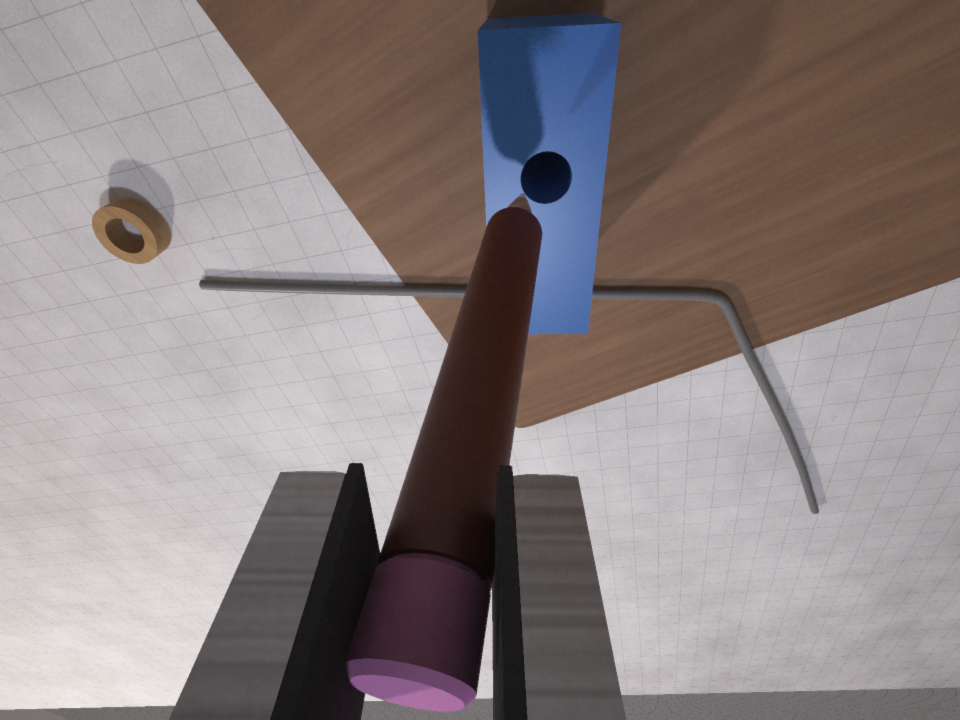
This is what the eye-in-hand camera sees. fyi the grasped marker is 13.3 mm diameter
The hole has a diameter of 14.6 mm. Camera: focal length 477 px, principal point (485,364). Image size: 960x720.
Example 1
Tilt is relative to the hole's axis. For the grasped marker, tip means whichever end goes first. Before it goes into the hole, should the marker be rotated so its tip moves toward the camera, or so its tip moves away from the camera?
It should be rotated so its tip moves away from the camera.
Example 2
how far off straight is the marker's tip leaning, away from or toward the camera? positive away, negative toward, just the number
-4°
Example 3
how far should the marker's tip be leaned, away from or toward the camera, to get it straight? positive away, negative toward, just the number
+4°
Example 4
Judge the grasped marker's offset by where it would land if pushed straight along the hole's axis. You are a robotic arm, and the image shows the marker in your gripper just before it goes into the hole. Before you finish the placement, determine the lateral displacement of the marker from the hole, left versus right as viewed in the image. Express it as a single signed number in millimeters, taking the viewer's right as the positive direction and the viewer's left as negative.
-6.8 mm
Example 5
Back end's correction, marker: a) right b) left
a
